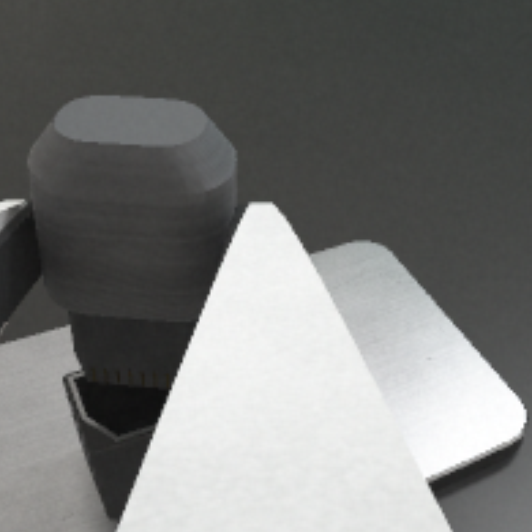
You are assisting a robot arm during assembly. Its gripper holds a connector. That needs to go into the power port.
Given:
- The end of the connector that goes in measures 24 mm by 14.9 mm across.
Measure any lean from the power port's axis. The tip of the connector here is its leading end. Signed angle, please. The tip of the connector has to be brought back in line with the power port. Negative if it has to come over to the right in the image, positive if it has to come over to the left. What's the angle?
-4°
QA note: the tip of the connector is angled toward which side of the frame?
Left
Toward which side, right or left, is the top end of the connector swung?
right
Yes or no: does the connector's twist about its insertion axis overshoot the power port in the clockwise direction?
Yes
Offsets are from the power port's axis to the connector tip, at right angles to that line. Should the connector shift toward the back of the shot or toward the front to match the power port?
Toward the front
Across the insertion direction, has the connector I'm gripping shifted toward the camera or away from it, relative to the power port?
It has shifted away from the camera.
